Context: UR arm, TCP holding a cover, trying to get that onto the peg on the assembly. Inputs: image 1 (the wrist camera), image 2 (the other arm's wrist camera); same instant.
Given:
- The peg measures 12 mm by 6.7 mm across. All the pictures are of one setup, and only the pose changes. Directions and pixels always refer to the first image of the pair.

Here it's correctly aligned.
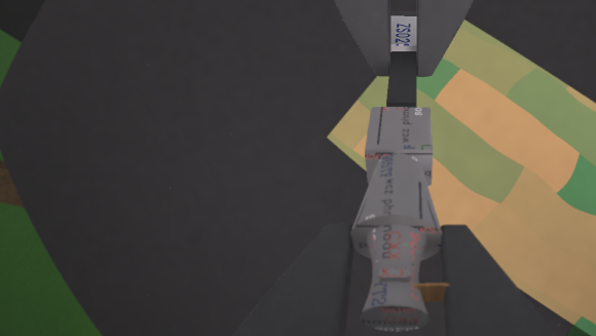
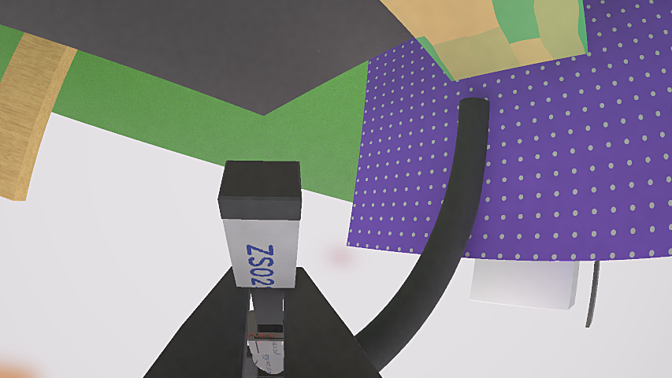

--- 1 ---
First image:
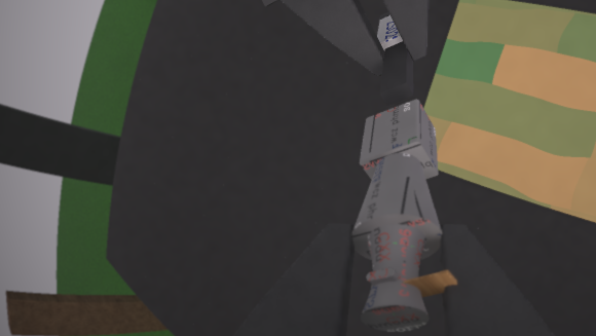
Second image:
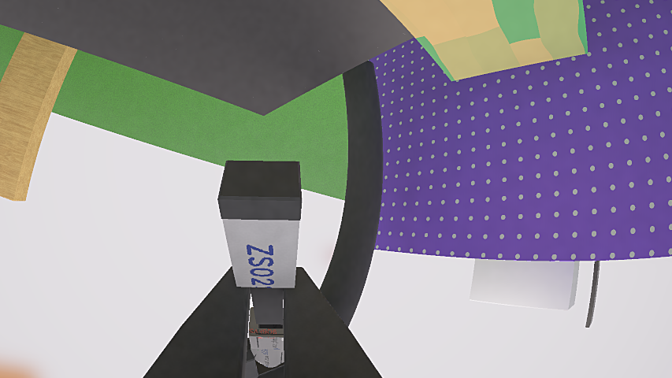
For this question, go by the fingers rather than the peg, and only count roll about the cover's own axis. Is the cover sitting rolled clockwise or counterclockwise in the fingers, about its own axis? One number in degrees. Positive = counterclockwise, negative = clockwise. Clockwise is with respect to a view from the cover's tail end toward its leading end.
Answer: 25
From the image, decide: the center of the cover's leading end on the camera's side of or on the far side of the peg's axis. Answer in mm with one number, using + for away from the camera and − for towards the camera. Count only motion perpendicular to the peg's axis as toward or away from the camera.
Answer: 3.7
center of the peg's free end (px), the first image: (396, 94)
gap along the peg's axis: 15.8 mm
